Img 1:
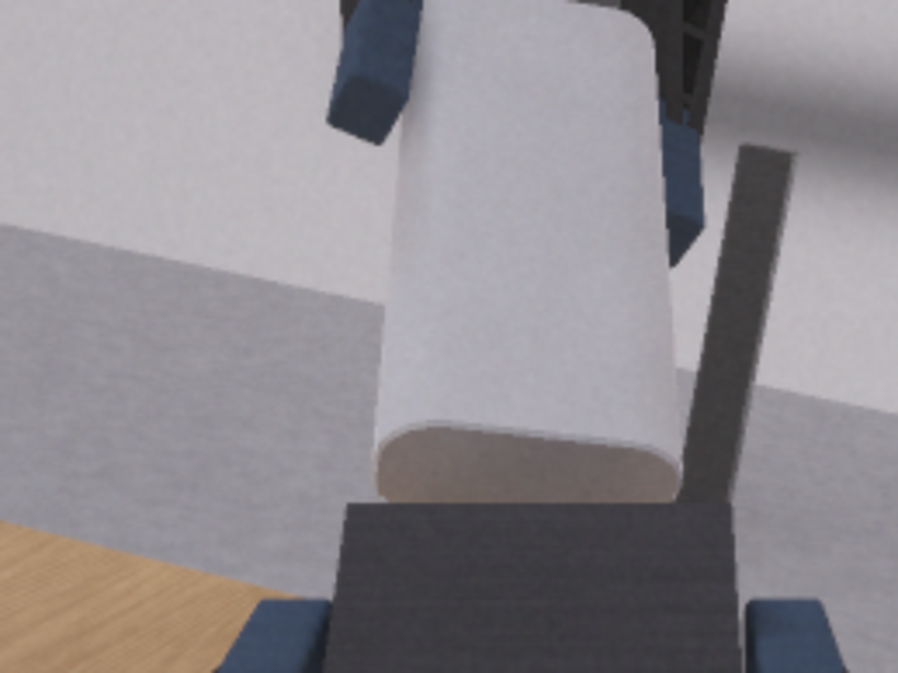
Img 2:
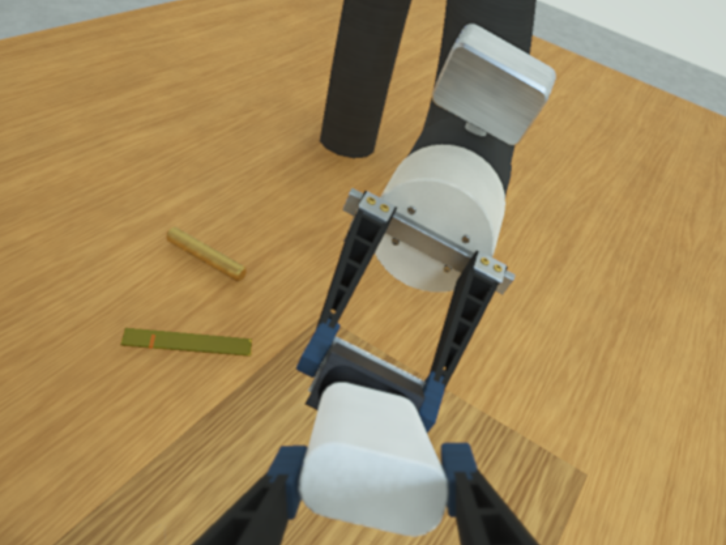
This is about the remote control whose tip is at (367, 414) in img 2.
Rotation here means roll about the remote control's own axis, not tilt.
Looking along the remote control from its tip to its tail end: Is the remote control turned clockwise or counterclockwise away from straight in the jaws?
counterclockwise
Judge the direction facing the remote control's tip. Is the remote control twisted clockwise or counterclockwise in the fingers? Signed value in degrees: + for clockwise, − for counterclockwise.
-16
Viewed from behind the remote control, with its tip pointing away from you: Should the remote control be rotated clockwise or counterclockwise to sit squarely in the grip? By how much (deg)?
counterclockwise, 16 deg
